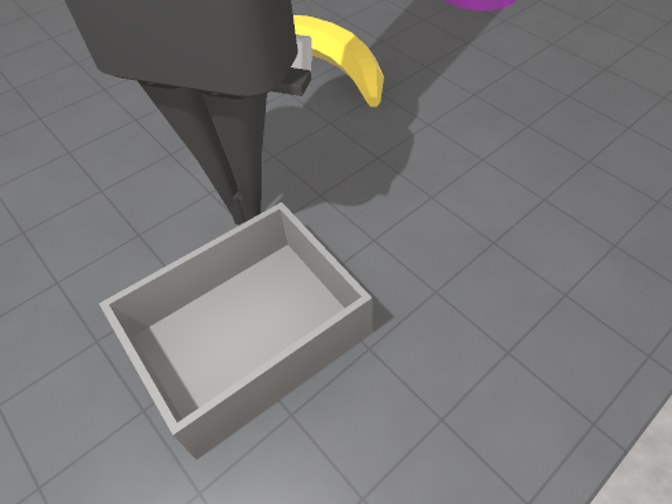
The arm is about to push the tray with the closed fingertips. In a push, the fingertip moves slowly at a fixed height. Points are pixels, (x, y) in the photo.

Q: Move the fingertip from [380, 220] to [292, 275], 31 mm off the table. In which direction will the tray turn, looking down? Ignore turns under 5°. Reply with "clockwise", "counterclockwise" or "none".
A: none
